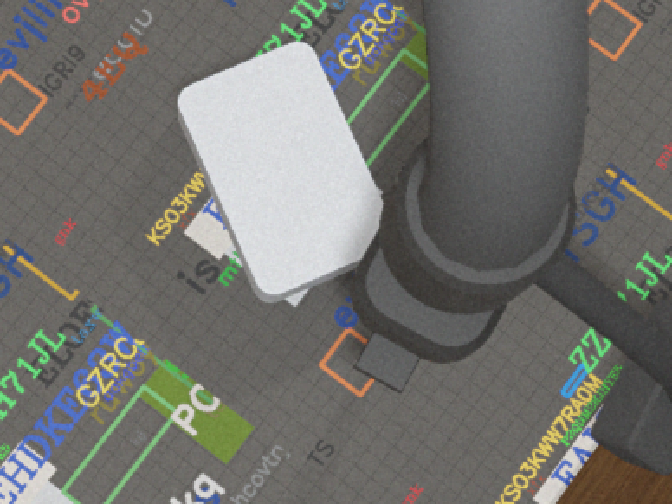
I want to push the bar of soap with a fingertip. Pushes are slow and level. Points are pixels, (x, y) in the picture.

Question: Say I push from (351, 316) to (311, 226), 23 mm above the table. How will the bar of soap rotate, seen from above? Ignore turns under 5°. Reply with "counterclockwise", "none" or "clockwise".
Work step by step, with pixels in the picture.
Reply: In the picture, it goes mostly up.
The center of mass is at (284, 172). Projected to the push's height, it's at (285, 168).
The push's line passes through the center of mass.
Pushing up, through the center of mass, slides it with almost no turn.
Answer: none
